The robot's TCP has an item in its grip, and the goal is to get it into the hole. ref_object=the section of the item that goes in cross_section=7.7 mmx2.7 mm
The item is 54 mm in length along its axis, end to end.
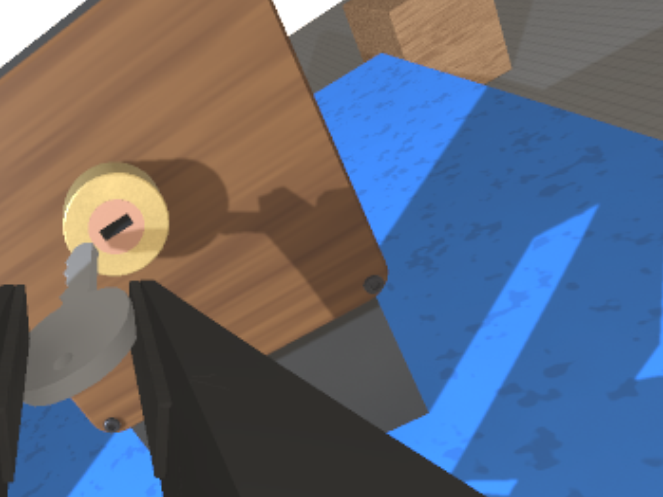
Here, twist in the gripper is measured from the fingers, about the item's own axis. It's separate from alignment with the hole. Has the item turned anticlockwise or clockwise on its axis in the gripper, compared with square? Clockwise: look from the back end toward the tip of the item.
anticlockwise
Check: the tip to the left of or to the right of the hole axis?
left
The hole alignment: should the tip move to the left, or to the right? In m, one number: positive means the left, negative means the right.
-0.009
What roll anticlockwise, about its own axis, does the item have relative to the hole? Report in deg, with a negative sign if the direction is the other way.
-1
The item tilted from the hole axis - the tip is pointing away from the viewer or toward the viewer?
toward
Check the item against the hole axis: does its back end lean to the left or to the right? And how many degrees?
left, 4°
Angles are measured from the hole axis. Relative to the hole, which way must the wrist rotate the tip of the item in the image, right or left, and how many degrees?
Left, 4 degrees
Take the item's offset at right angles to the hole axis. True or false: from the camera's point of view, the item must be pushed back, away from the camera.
False
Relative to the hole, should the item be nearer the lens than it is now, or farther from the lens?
Nearer
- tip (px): (82, 249)
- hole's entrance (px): (116, 227)
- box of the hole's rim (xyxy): [98, 212, 134, 241]
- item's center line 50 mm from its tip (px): (68, 373)
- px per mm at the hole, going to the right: 4.1
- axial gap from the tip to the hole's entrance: 0.005 m
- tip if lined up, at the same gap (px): (117, 234)
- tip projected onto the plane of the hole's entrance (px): (81, 242)
